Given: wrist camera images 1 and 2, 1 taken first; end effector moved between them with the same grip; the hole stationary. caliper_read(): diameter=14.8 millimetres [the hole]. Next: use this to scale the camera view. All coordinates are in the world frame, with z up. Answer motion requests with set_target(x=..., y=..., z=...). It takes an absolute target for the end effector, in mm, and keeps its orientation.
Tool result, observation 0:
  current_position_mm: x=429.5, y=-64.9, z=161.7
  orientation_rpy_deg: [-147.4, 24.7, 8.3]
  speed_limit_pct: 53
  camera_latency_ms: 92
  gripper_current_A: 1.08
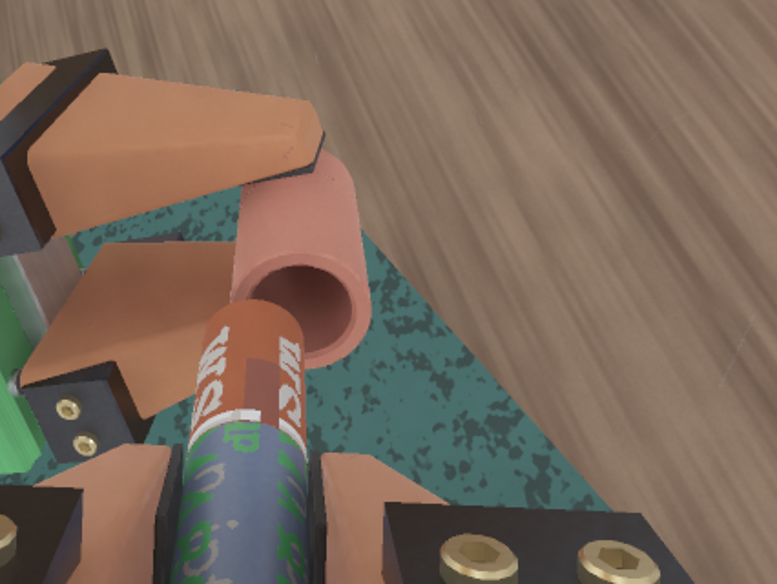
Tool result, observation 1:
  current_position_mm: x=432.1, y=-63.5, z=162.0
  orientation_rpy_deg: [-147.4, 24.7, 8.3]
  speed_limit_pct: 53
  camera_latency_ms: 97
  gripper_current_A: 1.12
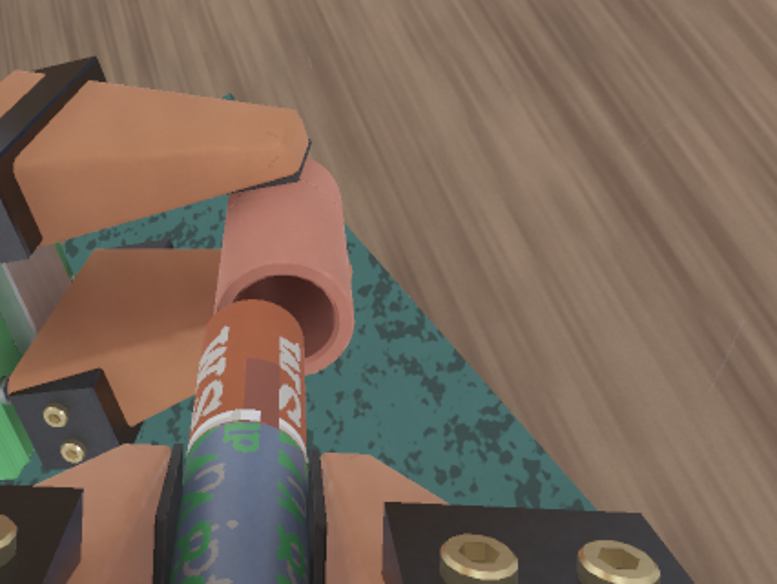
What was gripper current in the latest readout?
1.12 A
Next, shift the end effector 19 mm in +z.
set_target(x=432.1, y=-63.5, z=181.0)
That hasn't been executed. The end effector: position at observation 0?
x=429.5, y=-64.9, z=161.7
